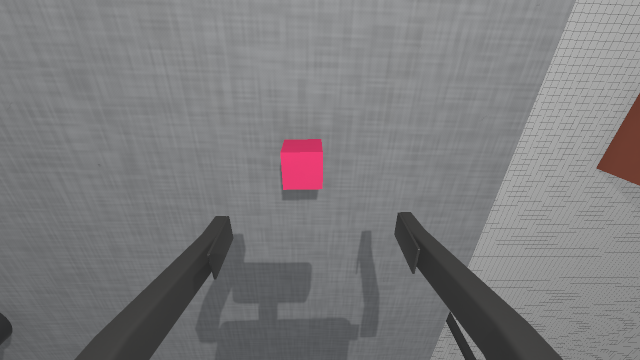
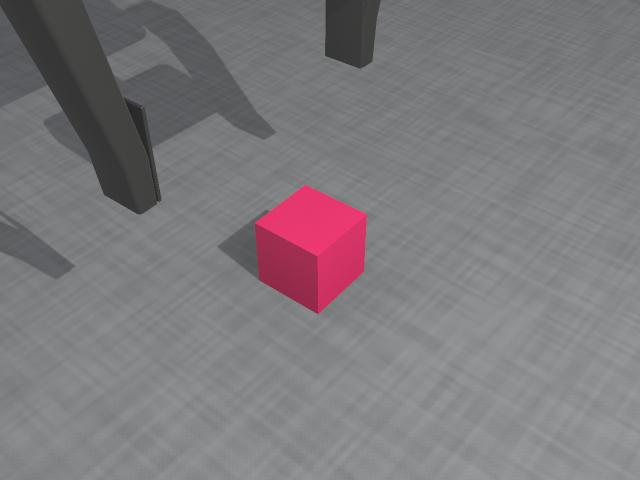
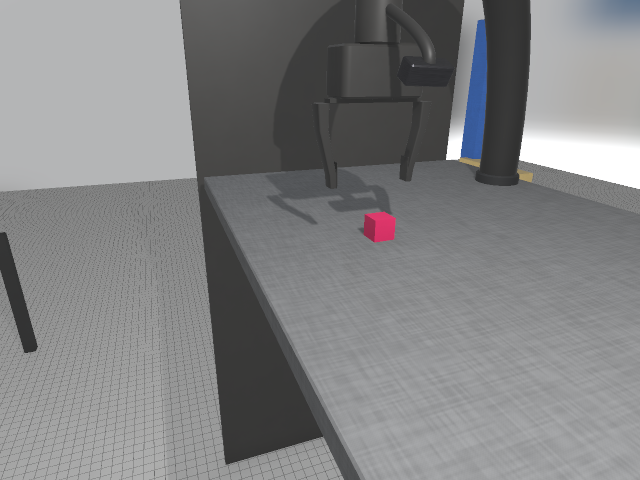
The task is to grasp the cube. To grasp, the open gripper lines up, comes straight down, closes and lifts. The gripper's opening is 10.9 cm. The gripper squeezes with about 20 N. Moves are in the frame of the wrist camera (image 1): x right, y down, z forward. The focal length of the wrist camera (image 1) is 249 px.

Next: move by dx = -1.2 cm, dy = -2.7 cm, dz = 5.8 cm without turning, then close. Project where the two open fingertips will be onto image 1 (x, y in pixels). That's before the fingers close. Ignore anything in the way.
[241, 184] and [363, 182]

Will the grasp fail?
No
